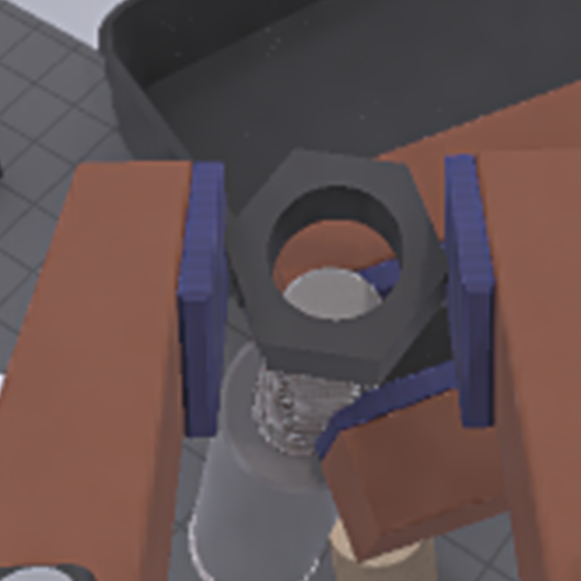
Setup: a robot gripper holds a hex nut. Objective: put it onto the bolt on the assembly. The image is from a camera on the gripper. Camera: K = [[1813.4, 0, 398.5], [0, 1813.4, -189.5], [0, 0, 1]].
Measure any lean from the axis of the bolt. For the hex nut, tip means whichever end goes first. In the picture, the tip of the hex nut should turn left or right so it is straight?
left
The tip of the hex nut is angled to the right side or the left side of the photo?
It is angled to the right side.
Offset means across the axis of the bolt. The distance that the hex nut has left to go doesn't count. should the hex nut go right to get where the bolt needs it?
yes
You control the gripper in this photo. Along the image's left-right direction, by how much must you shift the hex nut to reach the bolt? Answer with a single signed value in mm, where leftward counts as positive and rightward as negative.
-0.7 mm
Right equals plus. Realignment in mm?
0.7 mm
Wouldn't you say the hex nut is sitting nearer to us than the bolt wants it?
No
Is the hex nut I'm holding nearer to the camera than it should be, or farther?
It's farther than it should be.
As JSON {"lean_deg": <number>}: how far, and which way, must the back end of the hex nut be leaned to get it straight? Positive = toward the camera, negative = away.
{"lean_deg": -3}
